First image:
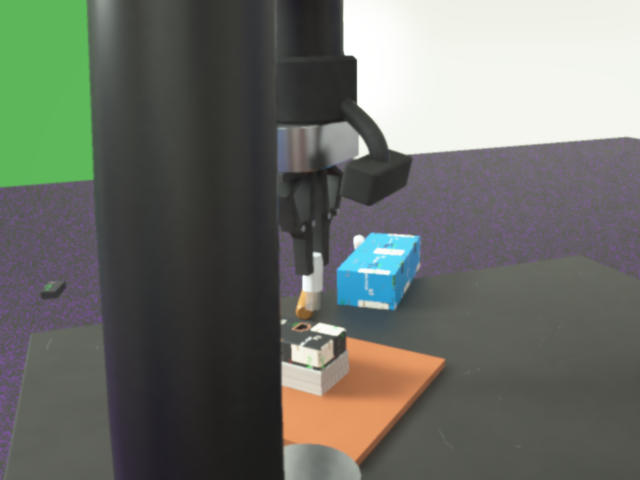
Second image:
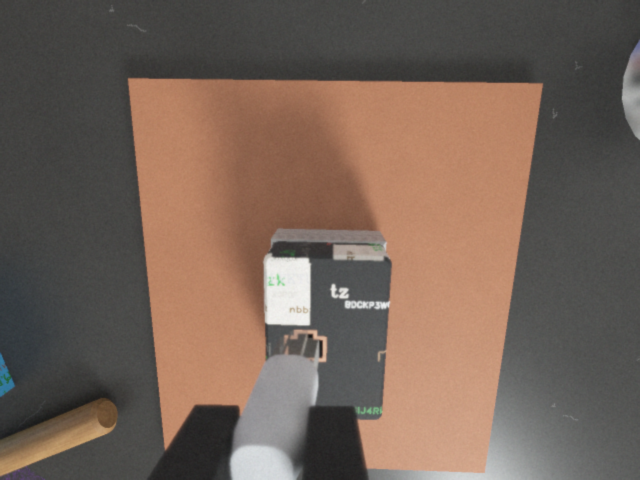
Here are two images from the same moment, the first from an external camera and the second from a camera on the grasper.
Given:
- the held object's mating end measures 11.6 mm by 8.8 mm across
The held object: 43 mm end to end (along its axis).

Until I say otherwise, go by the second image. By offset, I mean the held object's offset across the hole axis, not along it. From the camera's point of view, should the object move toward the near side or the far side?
Toward the far side.

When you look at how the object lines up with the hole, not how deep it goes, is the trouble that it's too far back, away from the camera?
No

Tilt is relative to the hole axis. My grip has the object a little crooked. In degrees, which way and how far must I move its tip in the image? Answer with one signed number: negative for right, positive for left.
4°

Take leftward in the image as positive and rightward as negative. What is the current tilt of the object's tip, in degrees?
-4°

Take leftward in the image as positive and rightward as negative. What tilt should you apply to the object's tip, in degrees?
4°

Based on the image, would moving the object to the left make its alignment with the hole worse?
Yes
